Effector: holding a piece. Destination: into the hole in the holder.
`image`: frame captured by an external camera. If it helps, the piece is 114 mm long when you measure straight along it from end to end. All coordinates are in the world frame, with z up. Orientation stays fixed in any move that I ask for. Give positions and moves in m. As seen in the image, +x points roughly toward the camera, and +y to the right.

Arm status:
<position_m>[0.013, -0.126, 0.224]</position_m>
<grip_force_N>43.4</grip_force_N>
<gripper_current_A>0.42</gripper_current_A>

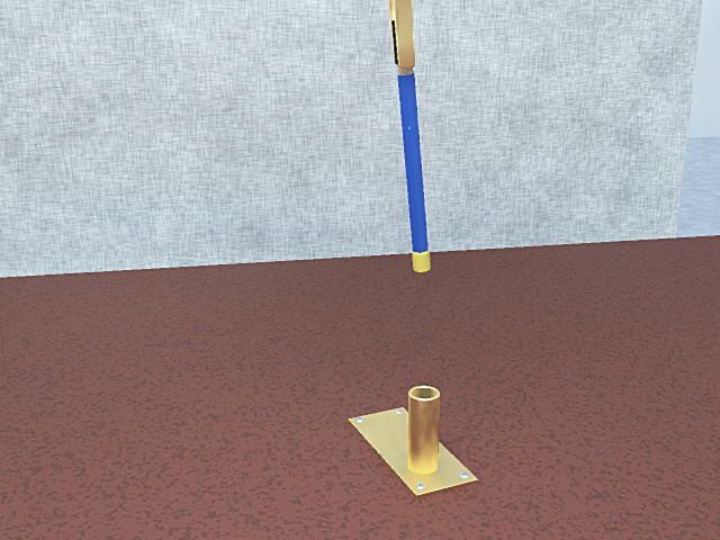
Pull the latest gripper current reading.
0.42 A
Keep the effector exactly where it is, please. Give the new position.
[0.013, -0.126, 0.224]
